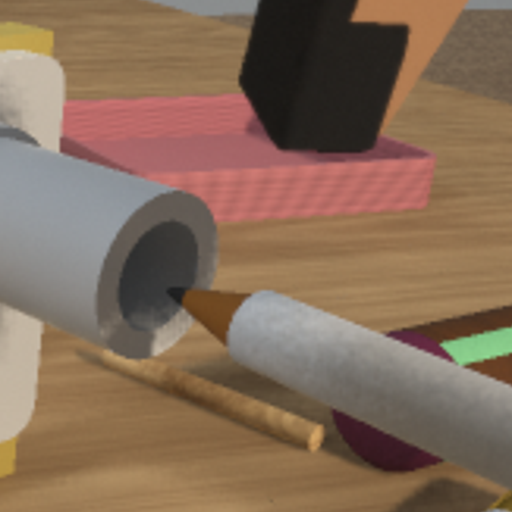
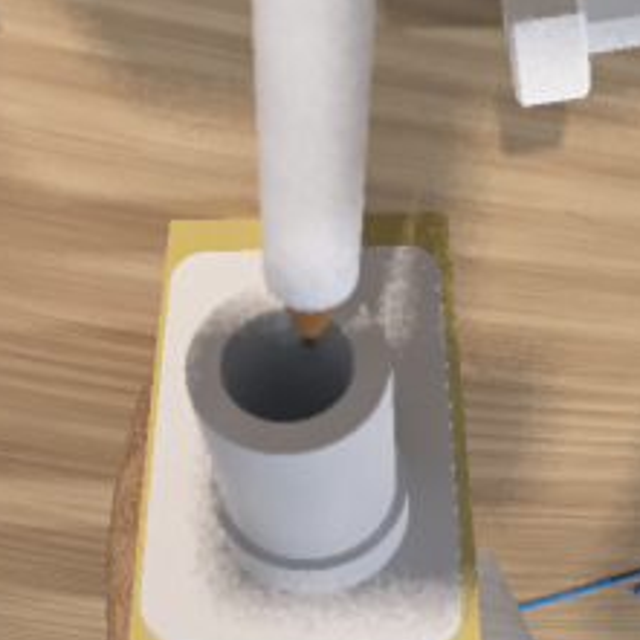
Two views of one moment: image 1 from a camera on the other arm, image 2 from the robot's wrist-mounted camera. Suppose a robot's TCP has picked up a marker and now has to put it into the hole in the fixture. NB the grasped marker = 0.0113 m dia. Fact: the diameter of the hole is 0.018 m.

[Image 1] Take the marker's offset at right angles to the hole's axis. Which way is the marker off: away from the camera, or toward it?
toward
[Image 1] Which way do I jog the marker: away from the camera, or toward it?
away
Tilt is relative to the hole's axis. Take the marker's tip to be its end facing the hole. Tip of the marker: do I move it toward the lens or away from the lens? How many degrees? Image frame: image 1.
Toward the lens, 4°
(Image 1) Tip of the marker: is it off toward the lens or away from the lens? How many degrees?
Away from the lens, 4°
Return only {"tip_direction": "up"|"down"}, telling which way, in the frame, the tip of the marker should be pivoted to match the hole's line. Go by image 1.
{"tip_direction": "down"}
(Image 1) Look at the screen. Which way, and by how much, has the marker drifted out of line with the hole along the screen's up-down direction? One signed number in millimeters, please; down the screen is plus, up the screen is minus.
+1.4 mm
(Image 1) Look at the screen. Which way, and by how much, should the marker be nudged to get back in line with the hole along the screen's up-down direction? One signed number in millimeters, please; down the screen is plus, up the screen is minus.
-1.4 mm
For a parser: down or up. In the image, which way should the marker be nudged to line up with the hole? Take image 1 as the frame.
up
